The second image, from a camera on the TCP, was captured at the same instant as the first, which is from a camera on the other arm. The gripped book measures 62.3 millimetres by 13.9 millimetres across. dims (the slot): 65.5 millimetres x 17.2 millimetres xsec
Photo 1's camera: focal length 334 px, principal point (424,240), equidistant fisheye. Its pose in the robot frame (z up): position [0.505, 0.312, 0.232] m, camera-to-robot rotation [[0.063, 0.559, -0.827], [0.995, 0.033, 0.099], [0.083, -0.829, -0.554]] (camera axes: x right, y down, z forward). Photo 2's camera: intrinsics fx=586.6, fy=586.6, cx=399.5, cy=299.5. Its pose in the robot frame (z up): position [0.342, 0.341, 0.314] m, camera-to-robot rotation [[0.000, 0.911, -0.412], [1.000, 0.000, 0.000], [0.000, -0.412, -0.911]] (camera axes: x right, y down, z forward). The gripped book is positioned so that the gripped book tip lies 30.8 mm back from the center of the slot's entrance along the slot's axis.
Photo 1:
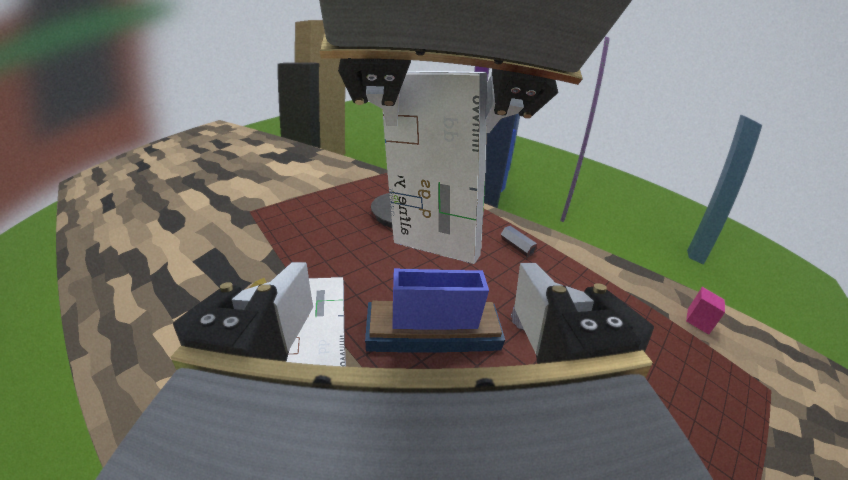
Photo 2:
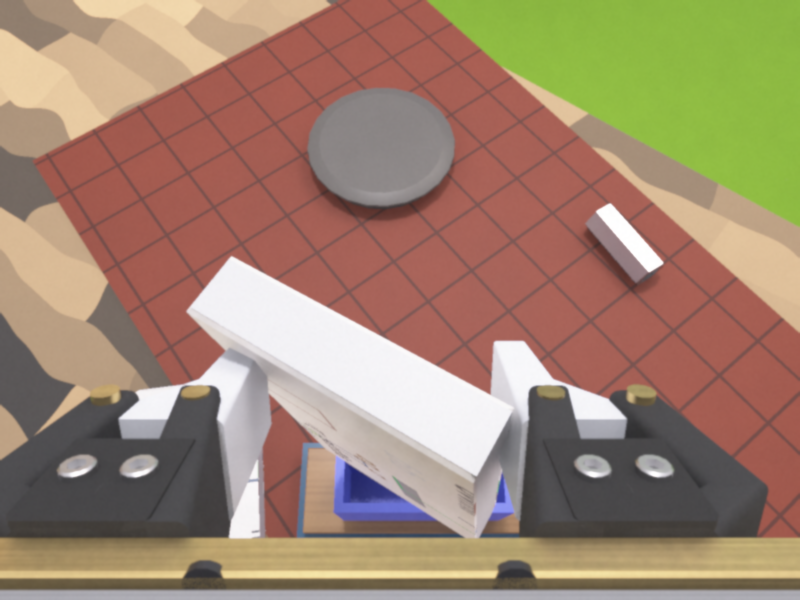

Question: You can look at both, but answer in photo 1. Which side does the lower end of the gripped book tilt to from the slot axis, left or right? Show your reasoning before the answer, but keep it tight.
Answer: Lower end at (436,249)
50 mm back along its center line: (434,183)
If it were straight, that would be at (444,184)
The difference has a component of 9.6 px left
At about 1.57 px/mm, that's 9.6 / 1.57 = 6.1 mm
Its upper end leans asin(6.1 / 50) = 7° that way, so its lower end points right
Answer: right
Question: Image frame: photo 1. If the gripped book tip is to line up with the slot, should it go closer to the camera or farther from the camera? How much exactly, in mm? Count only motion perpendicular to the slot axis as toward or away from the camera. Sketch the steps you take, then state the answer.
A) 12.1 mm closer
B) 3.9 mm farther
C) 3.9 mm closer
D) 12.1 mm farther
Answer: Lower end at (436,249), slot at (440,279)
Gap along the axis ≈ 30.8 mm
Pushed straight in, it lands at (432,281)
Its miss has a component of 3.3 px closer to the camera
Scale that way ≈ 0.84 px/mm
Offset = 3.3 / 0.84 = 3.9 mm
Answer: B
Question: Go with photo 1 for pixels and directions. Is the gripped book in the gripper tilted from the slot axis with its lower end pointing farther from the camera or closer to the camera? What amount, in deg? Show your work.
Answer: If it were straight, the gripped book would be seen about 55° from end-on
It's seen about 57° from end-on
Its upper end leans 57 - 55 = 2° farther from the camera, so its lower end points closer to the camera
Answer: 2° closer
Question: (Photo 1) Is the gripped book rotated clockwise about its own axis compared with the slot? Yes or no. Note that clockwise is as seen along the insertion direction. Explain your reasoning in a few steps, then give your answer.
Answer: Across its lower end, its midline runs from (399,239) to (476,259)
Matched to the slot, that would run from (393,251) to (478,246)
So it's rolled about 32° clockwise
Answer: yes
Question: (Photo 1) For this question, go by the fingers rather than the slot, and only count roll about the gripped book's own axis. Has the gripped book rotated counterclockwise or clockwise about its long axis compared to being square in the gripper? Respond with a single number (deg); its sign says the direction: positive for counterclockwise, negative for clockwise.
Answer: -32
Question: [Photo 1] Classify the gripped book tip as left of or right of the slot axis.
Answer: left
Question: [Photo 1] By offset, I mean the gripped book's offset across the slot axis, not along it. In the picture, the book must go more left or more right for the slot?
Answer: More right
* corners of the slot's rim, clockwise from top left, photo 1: (398,271), (479,273), (483,287), (398,286)
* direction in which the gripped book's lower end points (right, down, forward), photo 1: [0.04, 0.85, 0.52]
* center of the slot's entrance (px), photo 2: (424,481)
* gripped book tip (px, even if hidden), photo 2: (407,477)
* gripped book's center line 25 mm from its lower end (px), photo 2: (399,463)
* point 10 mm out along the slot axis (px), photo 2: (424,477)
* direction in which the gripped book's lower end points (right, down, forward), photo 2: [0.12, 0.45, 0.89]
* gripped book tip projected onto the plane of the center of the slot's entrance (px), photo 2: (406,487)
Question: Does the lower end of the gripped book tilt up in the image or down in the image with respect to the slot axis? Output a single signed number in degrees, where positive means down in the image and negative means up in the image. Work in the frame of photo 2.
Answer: +3
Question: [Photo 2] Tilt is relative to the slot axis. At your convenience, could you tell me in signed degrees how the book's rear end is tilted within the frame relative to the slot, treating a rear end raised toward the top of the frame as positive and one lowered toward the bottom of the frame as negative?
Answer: +3°
